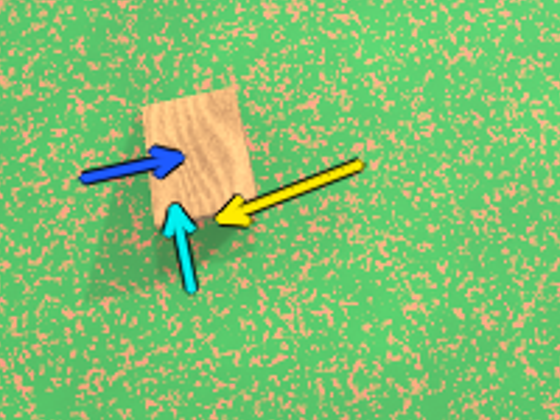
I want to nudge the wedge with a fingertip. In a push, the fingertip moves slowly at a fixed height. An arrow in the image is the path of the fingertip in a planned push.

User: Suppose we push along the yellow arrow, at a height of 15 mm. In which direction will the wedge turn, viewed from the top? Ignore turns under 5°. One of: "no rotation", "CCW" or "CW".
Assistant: CW
